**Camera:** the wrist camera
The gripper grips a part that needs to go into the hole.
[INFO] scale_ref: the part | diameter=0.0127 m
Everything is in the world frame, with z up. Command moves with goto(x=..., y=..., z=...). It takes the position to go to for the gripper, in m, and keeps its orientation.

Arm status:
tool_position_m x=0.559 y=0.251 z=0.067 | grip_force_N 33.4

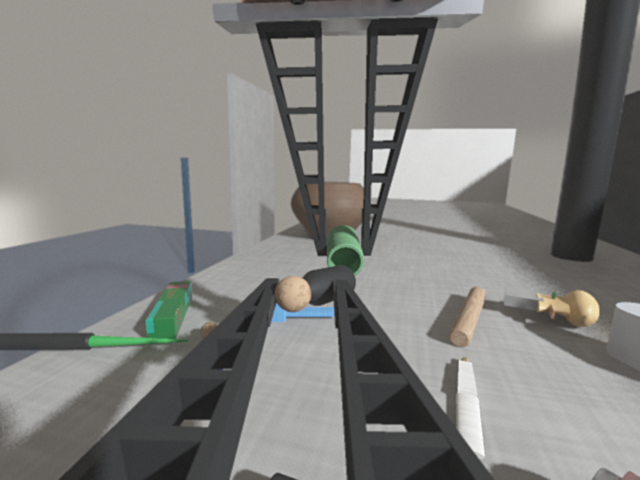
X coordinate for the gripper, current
0.559

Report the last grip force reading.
33.4 N
